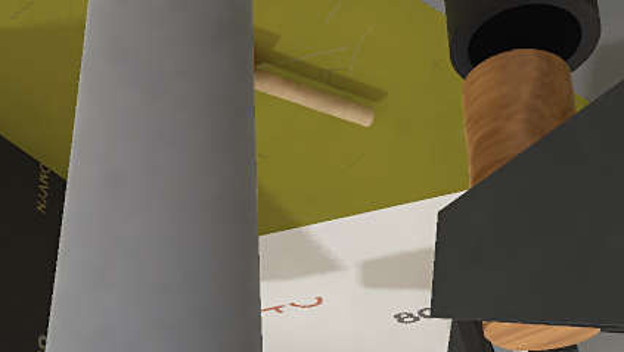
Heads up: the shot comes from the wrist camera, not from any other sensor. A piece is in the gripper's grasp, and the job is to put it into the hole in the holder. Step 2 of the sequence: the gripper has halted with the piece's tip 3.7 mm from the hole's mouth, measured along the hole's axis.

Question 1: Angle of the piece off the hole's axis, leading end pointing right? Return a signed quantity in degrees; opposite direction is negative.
0
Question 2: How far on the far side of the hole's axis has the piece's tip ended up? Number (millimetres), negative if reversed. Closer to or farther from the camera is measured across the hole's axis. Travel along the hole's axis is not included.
3
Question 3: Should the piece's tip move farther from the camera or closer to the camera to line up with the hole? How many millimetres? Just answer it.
Closer, 3 mm
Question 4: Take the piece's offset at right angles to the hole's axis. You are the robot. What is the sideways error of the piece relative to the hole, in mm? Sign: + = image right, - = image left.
-2 mm
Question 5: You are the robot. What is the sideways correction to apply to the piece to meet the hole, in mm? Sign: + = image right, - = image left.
+2 mm
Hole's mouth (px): x=524, y=45
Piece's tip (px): x=515, y=81
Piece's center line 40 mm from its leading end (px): x=544, y=331
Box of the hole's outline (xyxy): [468, 3, 581, 81]
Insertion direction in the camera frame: [-0.04, -0.95, 0.31]
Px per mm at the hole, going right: 7.0
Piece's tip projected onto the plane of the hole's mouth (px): x=512, y=61
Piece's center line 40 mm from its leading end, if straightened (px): x=544, y=331
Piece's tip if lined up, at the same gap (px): x=526, y=65
